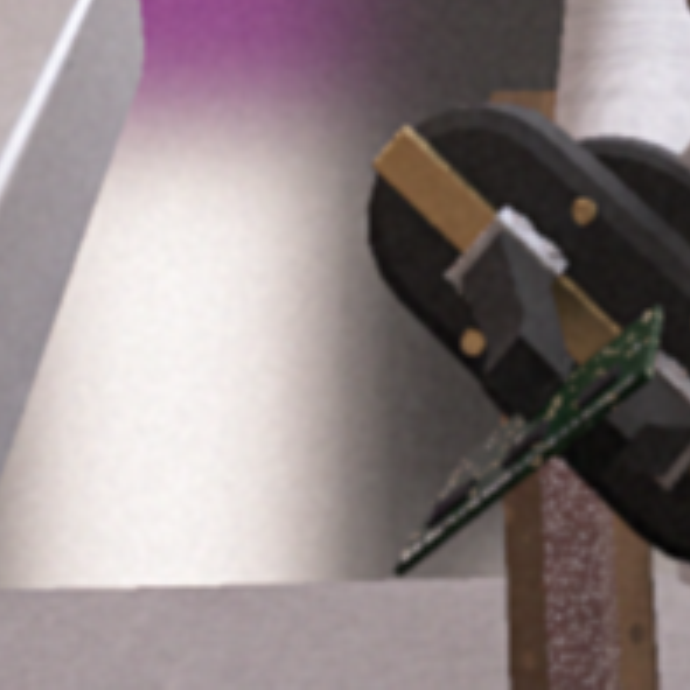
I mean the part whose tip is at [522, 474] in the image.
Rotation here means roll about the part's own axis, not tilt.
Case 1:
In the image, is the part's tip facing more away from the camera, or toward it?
Toward

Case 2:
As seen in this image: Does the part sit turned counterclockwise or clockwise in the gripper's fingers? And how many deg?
12° clockwise

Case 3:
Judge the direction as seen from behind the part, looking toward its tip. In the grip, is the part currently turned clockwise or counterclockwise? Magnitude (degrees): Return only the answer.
12° counterclockwise
